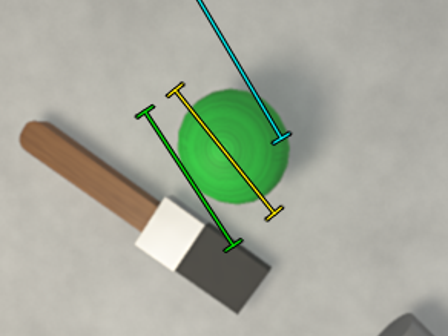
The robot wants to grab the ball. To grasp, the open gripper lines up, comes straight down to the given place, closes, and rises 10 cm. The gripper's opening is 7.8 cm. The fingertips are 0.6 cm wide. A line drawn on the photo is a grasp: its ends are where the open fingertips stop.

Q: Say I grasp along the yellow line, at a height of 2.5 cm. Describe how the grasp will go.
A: It's held firmly, and lifts cleanly.
